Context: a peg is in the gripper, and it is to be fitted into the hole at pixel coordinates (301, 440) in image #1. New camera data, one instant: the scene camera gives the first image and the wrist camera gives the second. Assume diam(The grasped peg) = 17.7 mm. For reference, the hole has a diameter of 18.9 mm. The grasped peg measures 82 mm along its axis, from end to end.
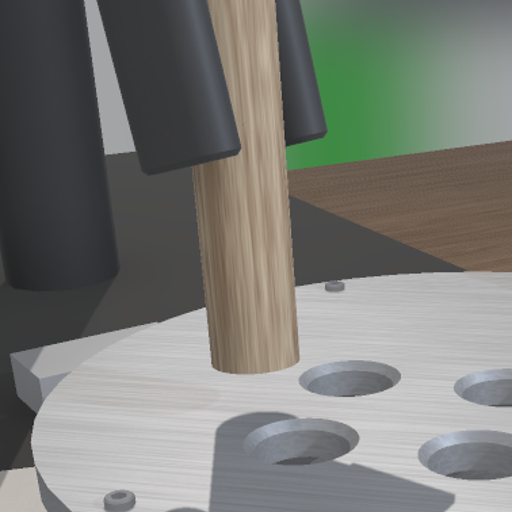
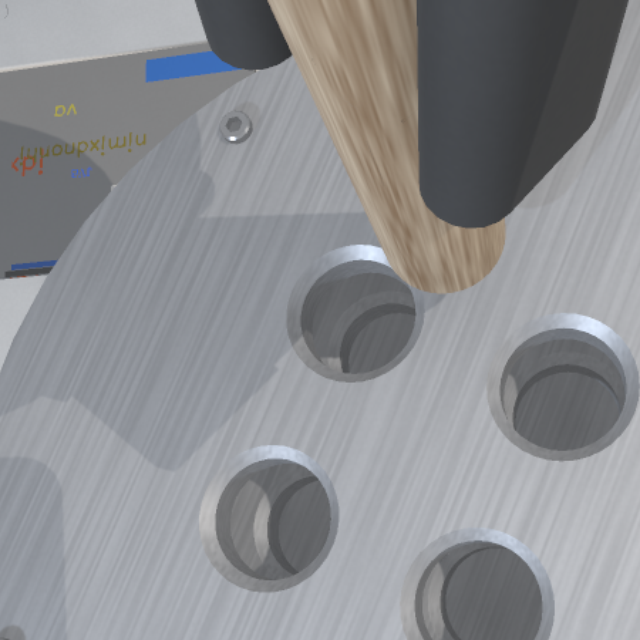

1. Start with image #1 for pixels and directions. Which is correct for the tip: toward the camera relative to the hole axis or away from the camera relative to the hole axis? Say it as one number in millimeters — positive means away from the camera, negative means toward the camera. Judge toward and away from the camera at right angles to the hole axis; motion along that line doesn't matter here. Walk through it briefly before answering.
Image #1: tip at (255, 361), hole at (301, 440)
Image #2: tip at (443, 234), hole at (354, 312)
Let g be the gap along the axis, d the offset away from image #1's camera, and s the offset to the right in image #1
s ≈ -7.7 mm
In image #1 it looks 16.5 mm out along the axis: 0.92 g + 0.4 d + 0.01 s = 16.5
In image #2 it looks 0.0 mm out along the axis: 0.4 g - 0.61 d - 0.68 s = 0.0
Solving: g = 11.1 mm, d = 15.9 mm
Final answer: +15.9
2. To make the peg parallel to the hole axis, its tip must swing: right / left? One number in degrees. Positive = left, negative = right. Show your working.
Tip at (255, 361)
50 mm back along its center line: (233, 99)
If it were straight, that would be at (233, 101)
The difference has a component of 0.3 px left
At about 5.48 px/mm, that's 0.3 / 5.48 = 0.1 mm
Its top leans asin(0.1 / 50) = 0° that way
Final answer: 0
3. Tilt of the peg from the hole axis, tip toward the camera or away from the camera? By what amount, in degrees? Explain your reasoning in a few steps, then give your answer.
Tip at (255, 361)
50 mm back along its center line: (233, 99)
If it were straight, that would be at (233, 101)
The difference has a component of 2.1 px away from the camera
At about 0.71 px/mm, that's 2.1 / 0.71 = 3.0 mm
Its top leans asin(3.0 / 50) = 3° that way, so its tip points toward the camera
Final answer: 3° toward
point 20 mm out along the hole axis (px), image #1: (294, 341)
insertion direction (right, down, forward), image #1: [0.04, 0.90, 0.44]
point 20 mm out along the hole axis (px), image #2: (315, 267)
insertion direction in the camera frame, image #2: [0.17, 0.18, 0.97]
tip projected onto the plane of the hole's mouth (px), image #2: (455, 262)
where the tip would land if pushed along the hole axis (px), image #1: (260, 412)
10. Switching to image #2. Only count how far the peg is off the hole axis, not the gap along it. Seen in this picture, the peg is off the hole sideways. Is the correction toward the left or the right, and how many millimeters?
Toward the left, 16.1 mm
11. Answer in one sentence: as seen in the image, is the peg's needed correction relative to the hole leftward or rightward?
Its needed correction is leftward.
